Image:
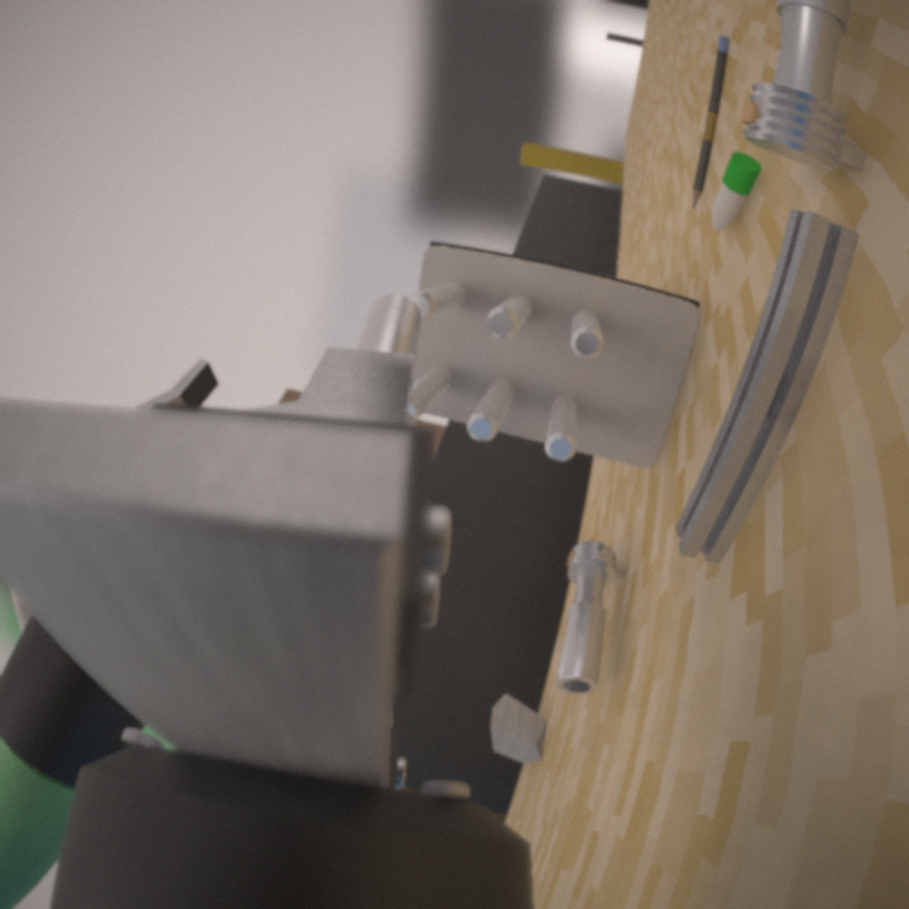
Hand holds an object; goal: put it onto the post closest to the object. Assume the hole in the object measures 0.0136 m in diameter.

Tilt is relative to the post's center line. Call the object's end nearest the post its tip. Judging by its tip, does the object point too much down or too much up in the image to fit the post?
up
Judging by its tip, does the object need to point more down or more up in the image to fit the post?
down
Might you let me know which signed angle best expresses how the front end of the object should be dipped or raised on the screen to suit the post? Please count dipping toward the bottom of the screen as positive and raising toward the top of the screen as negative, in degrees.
+20°
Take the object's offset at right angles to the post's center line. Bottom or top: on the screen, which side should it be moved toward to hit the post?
top
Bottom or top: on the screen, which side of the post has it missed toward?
bottom
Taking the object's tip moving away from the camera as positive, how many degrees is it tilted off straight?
8°
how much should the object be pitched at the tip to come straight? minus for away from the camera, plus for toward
+8°
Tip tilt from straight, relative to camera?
8° away from the camera.
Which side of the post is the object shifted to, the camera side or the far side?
The far side, 1.9 mm.
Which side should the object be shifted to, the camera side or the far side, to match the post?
The camera side, 1.9 mm.
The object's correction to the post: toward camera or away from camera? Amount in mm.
Toward camera, 1.9 mm.
